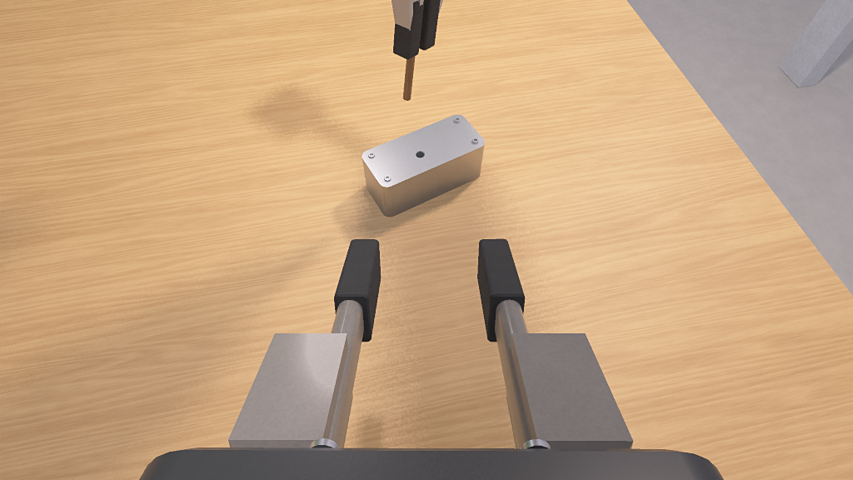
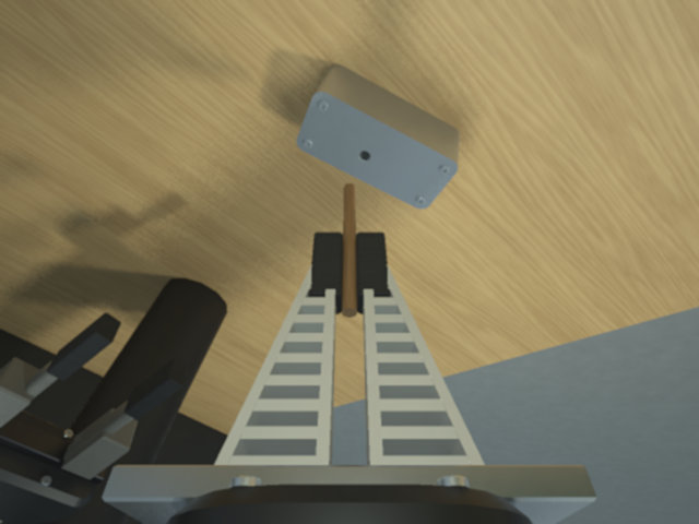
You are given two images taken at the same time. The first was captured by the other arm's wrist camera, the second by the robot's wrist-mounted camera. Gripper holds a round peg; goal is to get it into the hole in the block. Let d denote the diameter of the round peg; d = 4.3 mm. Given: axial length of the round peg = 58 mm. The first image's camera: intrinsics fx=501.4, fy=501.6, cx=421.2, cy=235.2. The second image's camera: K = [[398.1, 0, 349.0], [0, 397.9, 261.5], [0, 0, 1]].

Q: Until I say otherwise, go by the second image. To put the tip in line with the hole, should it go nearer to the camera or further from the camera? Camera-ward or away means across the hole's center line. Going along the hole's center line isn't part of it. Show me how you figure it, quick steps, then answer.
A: The second image: tip at [349, 187], hole at [364, 156]
The first image: tip at [406, 98], hole at [420, 154]
Let g be the gap along the axis, d the offset away from the second image's camera, and s the offset to the right in the second image
s ≈ -1.6 mm
In the second image it looks 12.8 mm out along the axis: 0.55 g + 0.83 d + 0.01 s = 12.8
In the first image it looks 29.7 mm out along the axis: 0.68 g - 0.58 d + 0.45 s = 29.7
Solving: g = 37.0 mm, d = -9.1 mm
=> further

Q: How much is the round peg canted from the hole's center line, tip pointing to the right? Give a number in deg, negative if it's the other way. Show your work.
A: Tip at [349, 187]
50 mm back along its center line: [349, 290]
If it were straight, that would be at [314, 288]
The difference has a component of 33.4 px to the right
At about 3.41 px/mm, that's 33.4 / 3.41 = 9.8 mm
Its rear end leans asin(9.8 / 50) = 11° that way, so its tip points to the left
=> -11

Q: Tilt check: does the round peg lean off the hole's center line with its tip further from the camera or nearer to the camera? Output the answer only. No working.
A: further
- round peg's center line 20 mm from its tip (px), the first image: [410, 63]
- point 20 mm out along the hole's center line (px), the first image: [419, 129]
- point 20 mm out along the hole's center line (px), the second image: [355, 181]
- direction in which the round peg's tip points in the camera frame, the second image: [0.00, -0.72, 0.69]
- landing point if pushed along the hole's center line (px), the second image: [366, 137]
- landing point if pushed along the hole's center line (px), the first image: [408, 146]

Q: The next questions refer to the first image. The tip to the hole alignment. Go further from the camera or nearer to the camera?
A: nearer
